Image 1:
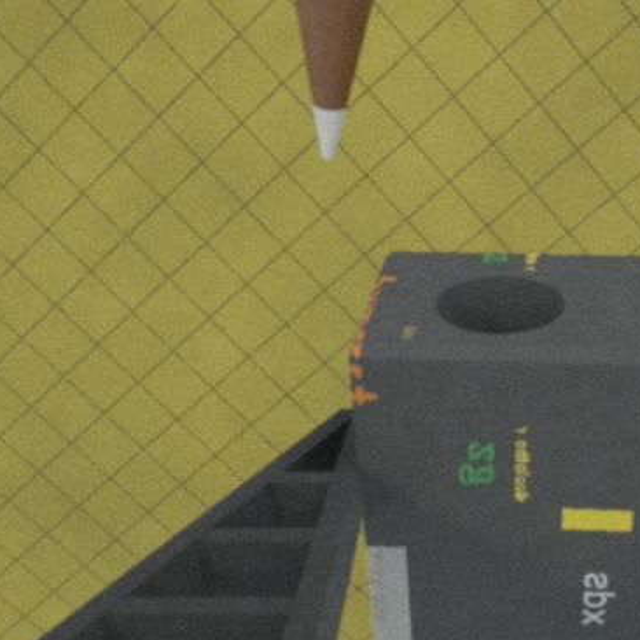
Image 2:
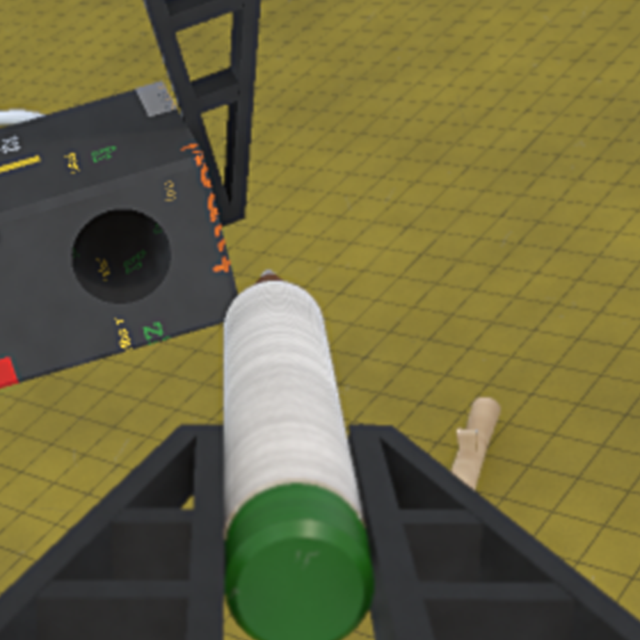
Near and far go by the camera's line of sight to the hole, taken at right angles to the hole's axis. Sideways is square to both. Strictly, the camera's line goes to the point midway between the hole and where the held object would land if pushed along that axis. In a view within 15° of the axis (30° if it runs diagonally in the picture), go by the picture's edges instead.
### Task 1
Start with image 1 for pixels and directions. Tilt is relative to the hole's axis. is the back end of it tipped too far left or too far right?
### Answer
right
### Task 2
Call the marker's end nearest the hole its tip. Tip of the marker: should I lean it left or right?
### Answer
Right.
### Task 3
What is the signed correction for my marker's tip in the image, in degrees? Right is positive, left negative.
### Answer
7°
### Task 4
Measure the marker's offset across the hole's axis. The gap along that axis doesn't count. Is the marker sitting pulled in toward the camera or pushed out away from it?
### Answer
Pushed out away from the camera, 4.9 mm.
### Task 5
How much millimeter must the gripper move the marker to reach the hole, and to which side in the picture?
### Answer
17.8 mm to the right
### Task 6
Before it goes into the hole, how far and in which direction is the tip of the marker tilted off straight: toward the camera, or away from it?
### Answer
8° away from the camera
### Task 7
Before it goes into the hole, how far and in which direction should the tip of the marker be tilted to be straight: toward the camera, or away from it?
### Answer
8° toward the camera
